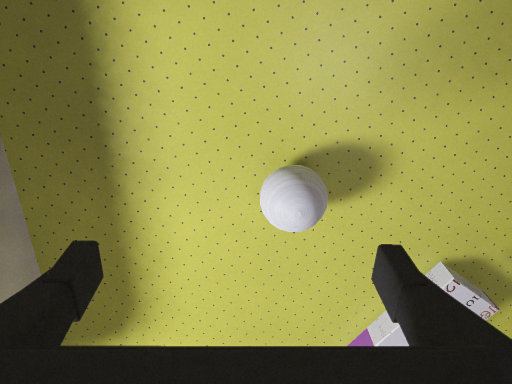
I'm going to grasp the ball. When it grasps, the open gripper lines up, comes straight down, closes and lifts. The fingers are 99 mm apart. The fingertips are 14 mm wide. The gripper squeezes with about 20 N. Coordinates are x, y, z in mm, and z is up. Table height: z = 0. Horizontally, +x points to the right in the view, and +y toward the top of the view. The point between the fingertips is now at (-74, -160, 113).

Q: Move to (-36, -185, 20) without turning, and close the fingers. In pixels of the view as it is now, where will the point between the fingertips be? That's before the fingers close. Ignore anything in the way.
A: (302, 205)

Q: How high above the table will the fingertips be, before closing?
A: 20 mm

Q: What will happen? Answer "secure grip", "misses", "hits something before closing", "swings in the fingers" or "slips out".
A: secure grip

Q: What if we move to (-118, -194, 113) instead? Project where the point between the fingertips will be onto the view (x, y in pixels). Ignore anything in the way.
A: (130, 333)

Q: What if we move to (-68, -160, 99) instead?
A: (255, 240)

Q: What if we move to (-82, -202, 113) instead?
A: (222, 346)

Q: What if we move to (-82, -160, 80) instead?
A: (222, 216)

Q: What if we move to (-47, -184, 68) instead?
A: (294, 246)

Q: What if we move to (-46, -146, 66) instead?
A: (298, 175)

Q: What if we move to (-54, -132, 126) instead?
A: (301, 208)

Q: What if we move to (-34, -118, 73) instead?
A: (334, 119)
